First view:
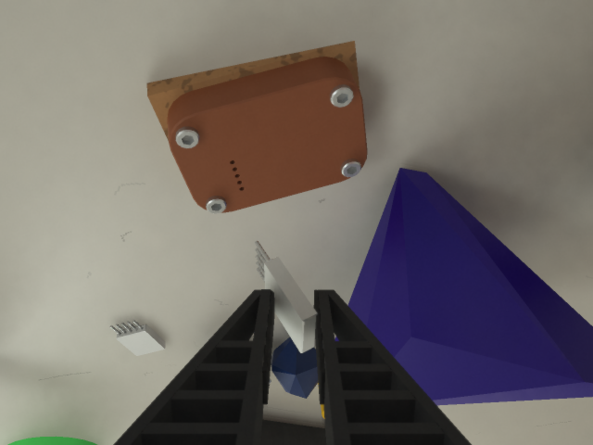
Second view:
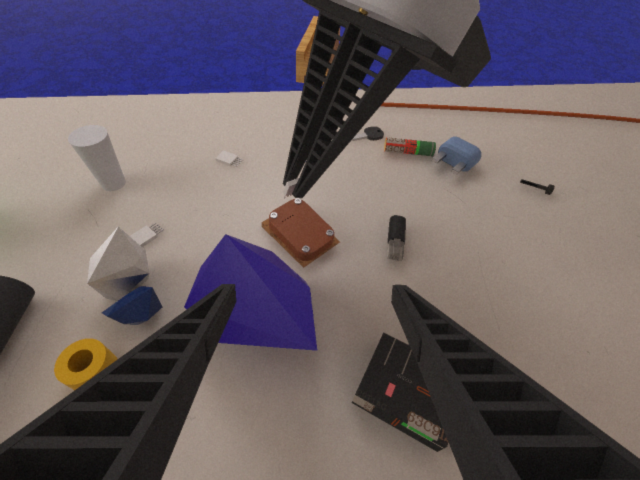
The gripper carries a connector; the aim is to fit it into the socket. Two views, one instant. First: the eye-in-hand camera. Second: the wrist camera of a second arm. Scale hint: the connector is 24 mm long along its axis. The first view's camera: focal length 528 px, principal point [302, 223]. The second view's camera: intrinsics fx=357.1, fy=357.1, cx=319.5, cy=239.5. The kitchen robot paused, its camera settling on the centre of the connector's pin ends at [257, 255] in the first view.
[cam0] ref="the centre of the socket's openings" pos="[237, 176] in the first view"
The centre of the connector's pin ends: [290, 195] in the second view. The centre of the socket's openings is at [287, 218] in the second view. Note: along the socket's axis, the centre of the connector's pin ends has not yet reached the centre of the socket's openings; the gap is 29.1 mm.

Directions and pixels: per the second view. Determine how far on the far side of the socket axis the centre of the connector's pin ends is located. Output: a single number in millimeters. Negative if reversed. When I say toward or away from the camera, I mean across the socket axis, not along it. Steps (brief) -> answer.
The second view: tip at [290, 195], socket at [287, 218]
The first view: tip at [257, 255], socket at [237, 176]
Let g be the gap along the axis, d the offset away from the second view's camera, and s the offset to the right in the second view
s ≈ 0.7 mm
In the second view it looks 17.0 mm out along the axis: 0.6 g + 0.8 d = 17.0
In the first view it looks 19.3 mm out along the axis: 0.67 g - 0.43 d - 0.6 s = 19.3
Solving: g = 29.1 mm, d = -0.6 mm
Answer: -0.6
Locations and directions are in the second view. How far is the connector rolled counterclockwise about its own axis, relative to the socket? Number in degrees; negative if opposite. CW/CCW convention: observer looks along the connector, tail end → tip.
-11
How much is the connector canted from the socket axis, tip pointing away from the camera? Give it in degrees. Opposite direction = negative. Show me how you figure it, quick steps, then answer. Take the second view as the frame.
Tip at [290, 195]
20 mm back along its center line: [295, 183]
If it were straight, that would be at [292, 176]
The difference has a component of 6.1 px towards the camera
At about 1.08 px/mm, that's 6.1 / 1.08 = 5.6 mm
Its tail end leans asin(5.6 / 20) = 16° that way, so its tip points away from the camera
Answer: 16
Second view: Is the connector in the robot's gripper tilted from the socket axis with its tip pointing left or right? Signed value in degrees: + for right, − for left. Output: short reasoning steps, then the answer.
Tip at [290, 195]
20 mm back along its center line: [295, 183]
If it were straight, that would be at [292, 176]
The difference has a component of 4.1 px right
At about 1.47 px/mm, that's 4.1 / 1.47 = 2.8 mm
Its tail end leans asin(2.8 / 20) = 8° that way, so its tip points left
Answer: -8
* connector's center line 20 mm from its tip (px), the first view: [299, 320]
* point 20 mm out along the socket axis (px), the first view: [247, 229]
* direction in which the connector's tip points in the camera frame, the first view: [-0.50, -0.66, 0.56]
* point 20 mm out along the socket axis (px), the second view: [289, 202]
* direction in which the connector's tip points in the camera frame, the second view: [-0.25, 0.28, 0.93]
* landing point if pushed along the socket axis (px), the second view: [288, 219]
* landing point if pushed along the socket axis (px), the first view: [241, 175]
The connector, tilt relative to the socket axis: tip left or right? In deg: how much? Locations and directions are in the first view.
left, 18°
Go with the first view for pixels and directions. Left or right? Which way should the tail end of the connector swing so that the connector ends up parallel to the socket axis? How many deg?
left, 18°
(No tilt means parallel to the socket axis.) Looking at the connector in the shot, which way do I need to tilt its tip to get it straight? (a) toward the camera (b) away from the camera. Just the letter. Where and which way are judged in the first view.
b
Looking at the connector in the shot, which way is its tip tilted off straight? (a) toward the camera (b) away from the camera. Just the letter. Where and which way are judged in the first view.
a
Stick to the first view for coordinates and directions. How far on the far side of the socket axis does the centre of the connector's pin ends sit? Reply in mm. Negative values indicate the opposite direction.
-0.1
